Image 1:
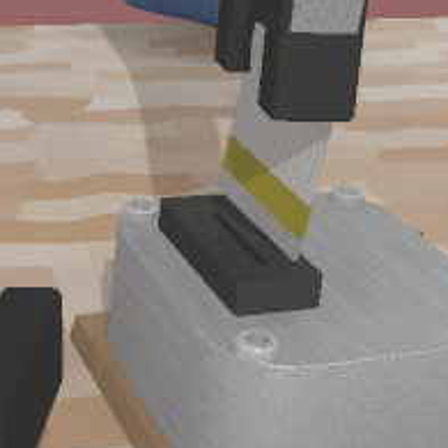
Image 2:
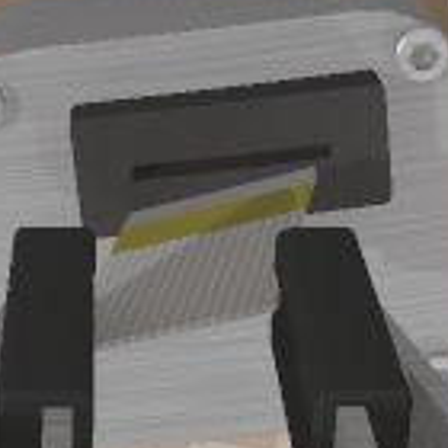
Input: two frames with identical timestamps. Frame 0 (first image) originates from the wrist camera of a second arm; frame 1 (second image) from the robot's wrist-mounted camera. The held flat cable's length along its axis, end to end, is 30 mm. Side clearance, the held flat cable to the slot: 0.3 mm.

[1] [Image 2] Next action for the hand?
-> Tilt the held flat cable's back end 14° to the right, pivoting on its leading end. Turn it 14° clockwise, as seen from its back end. Move the held flat cable 2 mm to the right and 2 mm nearer to the camera. Then push it straight in.
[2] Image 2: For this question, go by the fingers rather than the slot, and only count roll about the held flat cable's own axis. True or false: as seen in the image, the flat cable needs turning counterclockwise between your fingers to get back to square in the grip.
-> False
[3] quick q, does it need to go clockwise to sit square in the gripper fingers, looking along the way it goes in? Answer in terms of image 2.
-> yes
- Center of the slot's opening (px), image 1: [236, 234]
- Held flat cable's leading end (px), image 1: [256, 221]
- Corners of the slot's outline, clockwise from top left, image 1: [207, 209], [215, 208], [269, 262], [260, 263]
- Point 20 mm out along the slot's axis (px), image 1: [249, 113]
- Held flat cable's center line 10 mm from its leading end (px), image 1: [269, 168]
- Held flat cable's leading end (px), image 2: [222, 194]
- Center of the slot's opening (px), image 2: [233, 163]
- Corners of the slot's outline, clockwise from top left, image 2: [133, 168], [331, 144], [332, 158], [134, 181]
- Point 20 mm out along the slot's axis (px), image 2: [248, 240]
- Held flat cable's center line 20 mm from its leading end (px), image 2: [187, 281]
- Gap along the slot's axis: 3 mm
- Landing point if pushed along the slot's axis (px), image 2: [220, 185]
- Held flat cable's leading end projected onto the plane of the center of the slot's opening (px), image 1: [254, 237]
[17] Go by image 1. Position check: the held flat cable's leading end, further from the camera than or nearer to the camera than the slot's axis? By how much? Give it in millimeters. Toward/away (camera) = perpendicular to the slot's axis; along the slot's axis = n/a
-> 0 mm
